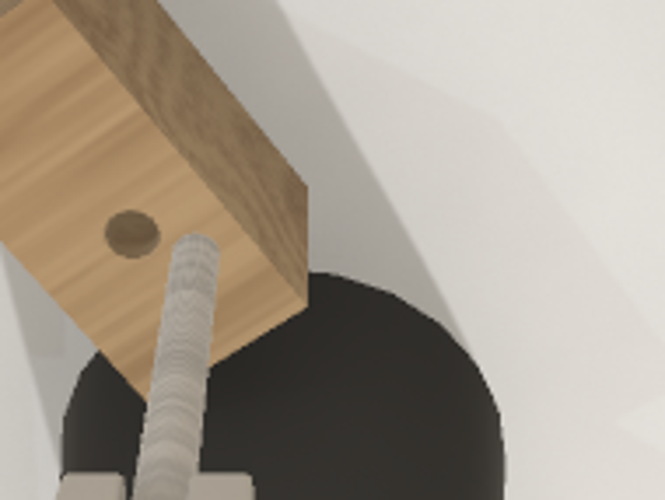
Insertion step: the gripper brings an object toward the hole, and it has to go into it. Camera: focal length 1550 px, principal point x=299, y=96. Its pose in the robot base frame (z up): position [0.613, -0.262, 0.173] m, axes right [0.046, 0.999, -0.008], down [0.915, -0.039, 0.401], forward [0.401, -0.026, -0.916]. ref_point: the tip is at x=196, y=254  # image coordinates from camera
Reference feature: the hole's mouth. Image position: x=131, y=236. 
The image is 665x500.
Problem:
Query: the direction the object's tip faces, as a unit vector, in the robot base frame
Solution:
[0.02, -0.01, -1.00]

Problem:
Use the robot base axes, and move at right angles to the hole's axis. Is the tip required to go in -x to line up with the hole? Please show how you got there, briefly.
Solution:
Move right ≈ -7.1 mm, along [0.24, 0.97, 0.00]
Move away from the camera ≈ 5.7 mm, along [0.97, -0.24, 0.00]
x: -7.1 × 0.24 + 5.7 × 0.97 = 3.8 mm
So: no

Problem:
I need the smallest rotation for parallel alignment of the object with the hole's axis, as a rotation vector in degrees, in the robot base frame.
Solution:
[0, 1, 0]

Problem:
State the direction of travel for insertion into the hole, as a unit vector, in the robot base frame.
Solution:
[0.00, 0.00, -1.00]

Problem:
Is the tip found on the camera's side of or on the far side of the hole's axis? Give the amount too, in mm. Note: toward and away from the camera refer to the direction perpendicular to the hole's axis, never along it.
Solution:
camera's side, 5.7 mm

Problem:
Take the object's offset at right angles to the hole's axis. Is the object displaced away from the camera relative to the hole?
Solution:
No

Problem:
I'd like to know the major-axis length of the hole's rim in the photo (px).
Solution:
54 px

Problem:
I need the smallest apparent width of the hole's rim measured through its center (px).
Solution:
47 px

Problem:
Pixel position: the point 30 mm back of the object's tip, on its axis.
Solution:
x=174, y=419

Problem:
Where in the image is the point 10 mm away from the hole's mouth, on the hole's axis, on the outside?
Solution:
x=121, y=282

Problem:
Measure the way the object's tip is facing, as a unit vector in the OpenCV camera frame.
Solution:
[0.00, -0.38, 0.93]

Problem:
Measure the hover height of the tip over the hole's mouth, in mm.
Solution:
11.4 mm

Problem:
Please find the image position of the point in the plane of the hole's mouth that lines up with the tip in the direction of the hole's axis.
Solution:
x=203, y=203
